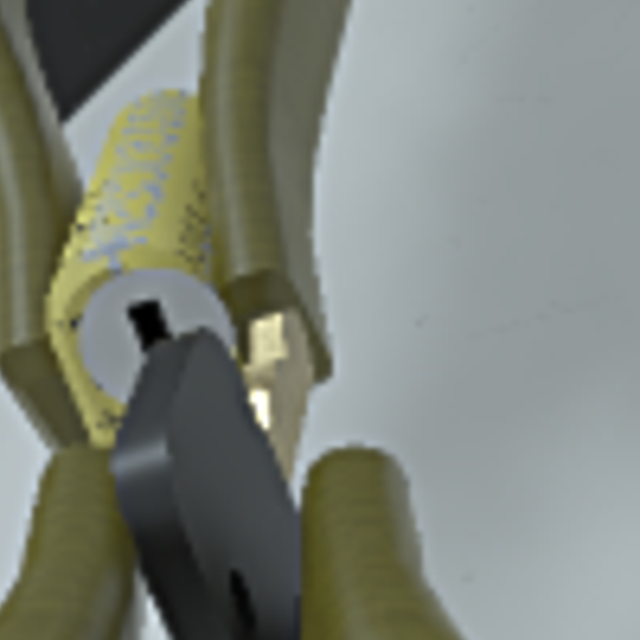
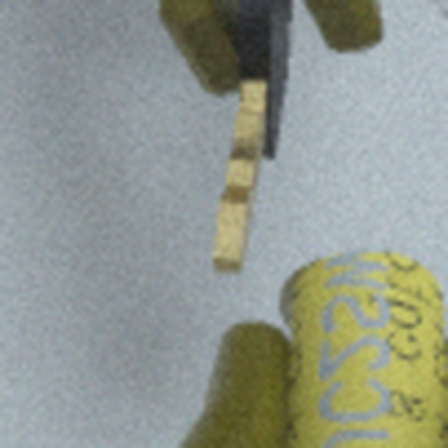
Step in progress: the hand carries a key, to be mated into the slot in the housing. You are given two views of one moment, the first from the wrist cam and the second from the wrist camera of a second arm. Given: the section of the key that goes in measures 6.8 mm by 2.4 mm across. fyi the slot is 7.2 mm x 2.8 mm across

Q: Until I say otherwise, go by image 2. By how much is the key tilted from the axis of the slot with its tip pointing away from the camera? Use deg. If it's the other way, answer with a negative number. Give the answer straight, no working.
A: +2
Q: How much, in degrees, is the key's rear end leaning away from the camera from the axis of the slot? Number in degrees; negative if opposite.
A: -2
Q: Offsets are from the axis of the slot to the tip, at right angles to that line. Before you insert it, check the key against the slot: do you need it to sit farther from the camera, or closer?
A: Closer
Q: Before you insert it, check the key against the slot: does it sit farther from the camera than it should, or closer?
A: Farther
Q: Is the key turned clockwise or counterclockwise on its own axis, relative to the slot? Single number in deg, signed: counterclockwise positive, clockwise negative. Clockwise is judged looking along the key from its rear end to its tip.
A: +2
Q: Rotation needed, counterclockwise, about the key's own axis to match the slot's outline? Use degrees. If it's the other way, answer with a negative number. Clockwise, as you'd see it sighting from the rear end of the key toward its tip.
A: -2
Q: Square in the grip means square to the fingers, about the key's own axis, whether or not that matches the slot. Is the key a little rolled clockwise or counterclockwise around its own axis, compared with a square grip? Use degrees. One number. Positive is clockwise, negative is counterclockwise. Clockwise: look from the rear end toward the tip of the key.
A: -22
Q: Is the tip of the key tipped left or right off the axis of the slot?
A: Left
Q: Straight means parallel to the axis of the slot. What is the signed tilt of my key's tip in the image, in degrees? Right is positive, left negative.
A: -3°
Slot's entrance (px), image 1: (156, 339)
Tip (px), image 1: (287, 327)
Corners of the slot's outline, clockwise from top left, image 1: (124, 306), (157, 296), (187, 373), (155, 382)
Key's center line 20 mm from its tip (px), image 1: (259, 437)
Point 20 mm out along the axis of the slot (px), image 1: (131, 450)
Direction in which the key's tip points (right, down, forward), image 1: [0.11, -0.30, 0.95]
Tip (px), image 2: (226, 265)
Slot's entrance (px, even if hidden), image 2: (347, 304)
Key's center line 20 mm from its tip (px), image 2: (250, 125)
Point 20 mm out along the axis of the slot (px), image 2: (349, 161)
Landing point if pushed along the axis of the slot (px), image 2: (222, 306)
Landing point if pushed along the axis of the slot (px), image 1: (289, 301)
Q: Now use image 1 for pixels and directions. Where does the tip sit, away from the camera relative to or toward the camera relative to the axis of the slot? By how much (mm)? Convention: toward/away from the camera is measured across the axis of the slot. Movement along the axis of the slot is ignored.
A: Toward, 5 mm
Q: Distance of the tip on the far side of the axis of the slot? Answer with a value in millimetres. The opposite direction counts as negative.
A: -5
